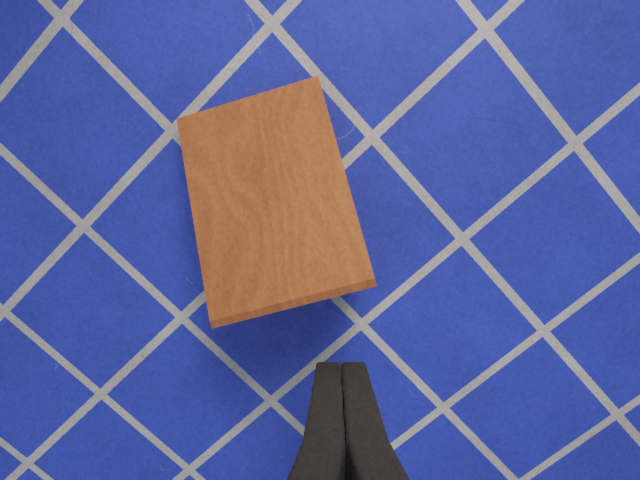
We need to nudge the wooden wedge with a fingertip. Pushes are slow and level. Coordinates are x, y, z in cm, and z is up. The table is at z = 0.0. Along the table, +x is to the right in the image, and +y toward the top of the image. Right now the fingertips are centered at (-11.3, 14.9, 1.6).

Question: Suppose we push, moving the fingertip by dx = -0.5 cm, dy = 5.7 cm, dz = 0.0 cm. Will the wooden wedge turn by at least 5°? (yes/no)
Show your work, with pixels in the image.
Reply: The push goes from (340, 391) to (323, 192).
In the image, it goes mostly up.
The center of mass is at (279, 218). Projected to the push's height, it's at (275, 222).
The push's line passes right of the center of mass.
Pushing up, right of the center of mass, turns it counterclockwise.
Answer: yes
